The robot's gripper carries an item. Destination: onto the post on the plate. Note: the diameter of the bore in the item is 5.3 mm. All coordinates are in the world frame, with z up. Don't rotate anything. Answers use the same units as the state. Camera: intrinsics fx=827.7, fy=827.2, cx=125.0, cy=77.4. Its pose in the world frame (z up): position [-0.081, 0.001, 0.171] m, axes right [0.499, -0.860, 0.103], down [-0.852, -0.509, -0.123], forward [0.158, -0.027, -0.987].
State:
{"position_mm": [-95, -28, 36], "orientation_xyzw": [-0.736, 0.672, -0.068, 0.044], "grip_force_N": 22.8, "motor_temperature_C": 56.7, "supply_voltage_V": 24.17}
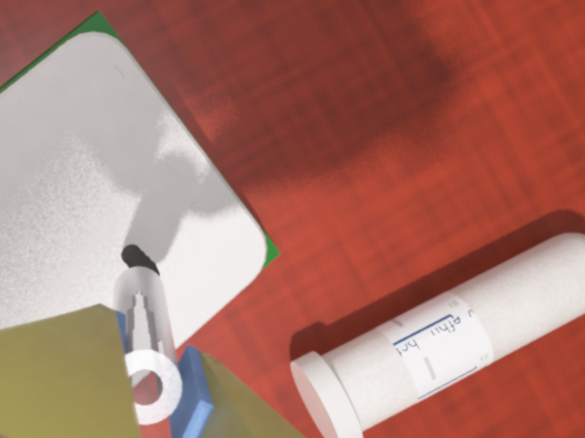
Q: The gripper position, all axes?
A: [-95, -28, 36]
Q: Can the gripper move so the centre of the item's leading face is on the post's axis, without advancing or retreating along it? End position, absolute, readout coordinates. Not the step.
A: [-91, -30, 36]
